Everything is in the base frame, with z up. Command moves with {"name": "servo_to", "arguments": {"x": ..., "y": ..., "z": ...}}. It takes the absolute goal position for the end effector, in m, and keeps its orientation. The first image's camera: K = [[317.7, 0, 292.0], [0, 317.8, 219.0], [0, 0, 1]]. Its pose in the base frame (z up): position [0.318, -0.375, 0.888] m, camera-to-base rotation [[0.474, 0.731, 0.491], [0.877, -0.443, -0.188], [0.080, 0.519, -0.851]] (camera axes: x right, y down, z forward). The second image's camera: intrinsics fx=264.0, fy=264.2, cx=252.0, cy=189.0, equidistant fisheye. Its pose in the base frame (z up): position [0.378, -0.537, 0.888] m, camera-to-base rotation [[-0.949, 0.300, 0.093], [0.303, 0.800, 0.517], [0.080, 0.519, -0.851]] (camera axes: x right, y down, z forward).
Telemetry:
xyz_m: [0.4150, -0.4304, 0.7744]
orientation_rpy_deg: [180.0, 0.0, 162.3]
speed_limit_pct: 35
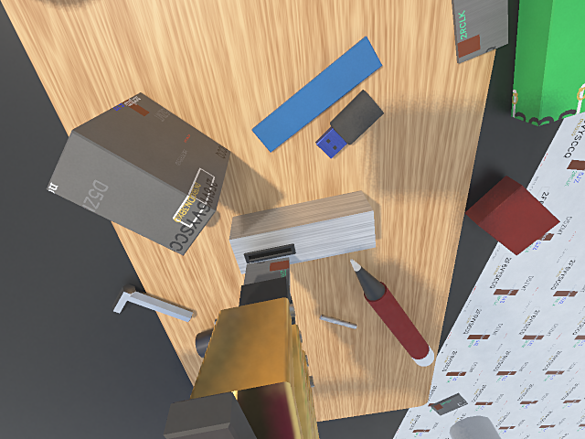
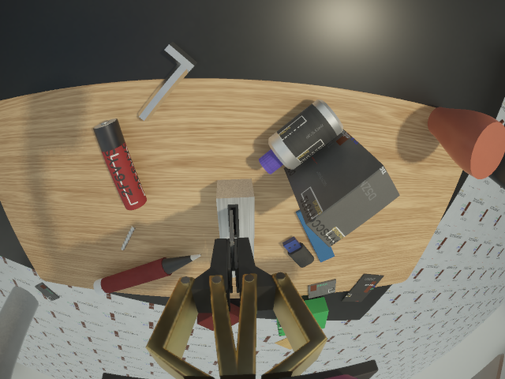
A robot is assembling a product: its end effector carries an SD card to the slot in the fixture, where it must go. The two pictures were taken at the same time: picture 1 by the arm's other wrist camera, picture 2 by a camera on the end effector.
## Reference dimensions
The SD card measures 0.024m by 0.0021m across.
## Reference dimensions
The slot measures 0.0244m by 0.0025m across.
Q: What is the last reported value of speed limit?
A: 35%
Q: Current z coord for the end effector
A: 0.7744 m
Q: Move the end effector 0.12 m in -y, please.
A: {"name": "servo_to", "arguments": {"x": 0.4150, "y": -0.5504, "z": 0.7744}}
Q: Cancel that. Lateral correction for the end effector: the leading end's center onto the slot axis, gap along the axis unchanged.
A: {"name": "servo_to", "arguments": {"x": 0.4142, "y": -0.4286, "z": 0.7744}}
